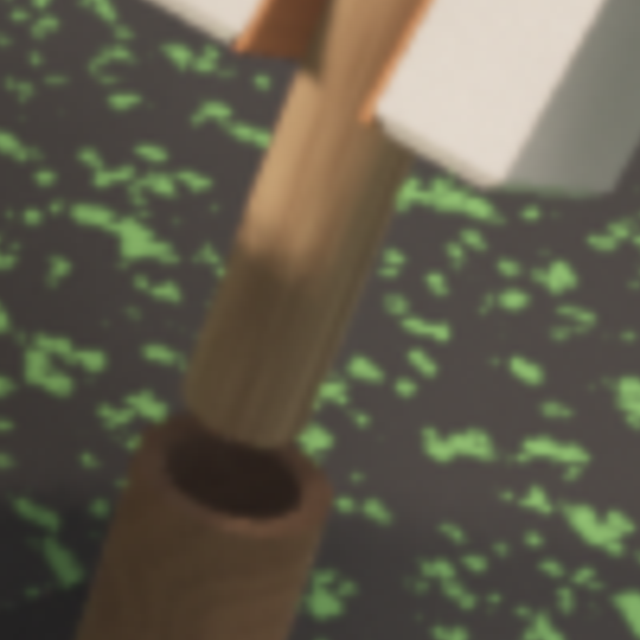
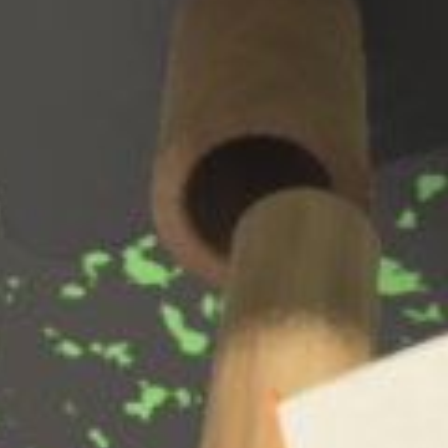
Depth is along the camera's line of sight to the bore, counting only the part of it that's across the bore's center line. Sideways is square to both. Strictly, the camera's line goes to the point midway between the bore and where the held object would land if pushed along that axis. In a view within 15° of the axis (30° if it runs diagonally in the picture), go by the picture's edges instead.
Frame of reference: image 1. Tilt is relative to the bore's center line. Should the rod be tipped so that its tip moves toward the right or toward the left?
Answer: Its tip should move toward the right.

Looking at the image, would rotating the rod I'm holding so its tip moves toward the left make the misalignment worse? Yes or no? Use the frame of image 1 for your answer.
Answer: Yes

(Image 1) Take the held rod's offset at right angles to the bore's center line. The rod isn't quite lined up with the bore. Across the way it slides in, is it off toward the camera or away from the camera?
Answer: away

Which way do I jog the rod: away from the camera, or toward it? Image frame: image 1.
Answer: toward

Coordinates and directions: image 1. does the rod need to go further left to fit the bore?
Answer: no

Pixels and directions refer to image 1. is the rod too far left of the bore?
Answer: yes
